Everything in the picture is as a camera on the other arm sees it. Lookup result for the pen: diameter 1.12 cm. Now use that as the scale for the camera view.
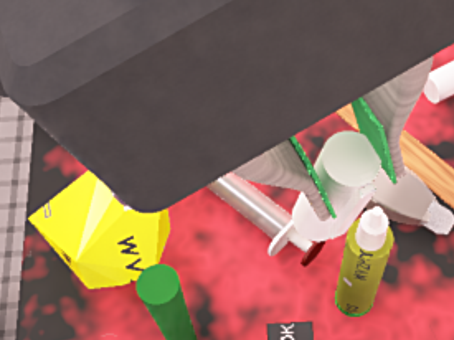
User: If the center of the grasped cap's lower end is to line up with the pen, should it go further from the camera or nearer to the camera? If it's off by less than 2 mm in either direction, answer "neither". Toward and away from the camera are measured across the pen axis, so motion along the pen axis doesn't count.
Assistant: further
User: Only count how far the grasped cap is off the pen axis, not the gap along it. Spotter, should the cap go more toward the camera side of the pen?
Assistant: No
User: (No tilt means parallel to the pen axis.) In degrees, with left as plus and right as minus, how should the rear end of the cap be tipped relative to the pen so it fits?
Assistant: +10°
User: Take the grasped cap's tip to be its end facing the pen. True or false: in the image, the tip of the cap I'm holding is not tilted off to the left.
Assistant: False
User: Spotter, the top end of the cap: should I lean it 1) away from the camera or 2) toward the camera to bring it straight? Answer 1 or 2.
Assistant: 1
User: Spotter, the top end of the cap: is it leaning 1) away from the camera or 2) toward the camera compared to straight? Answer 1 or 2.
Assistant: 2
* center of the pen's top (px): [377, 211]
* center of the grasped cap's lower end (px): [316, 218]
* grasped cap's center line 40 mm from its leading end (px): [345, 168]
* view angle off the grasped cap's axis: 22°
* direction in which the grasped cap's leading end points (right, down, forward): [-0.19, 0.37, 0.91]
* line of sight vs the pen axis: 27°
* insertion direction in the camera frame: [-0.04, 0.47, 0.88]
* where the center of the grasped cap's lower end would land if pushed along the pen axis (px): [314, 240]
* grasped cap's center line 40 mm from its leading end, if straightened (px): [322, 153]
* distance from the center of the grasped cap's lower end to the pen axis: 2.5 cm
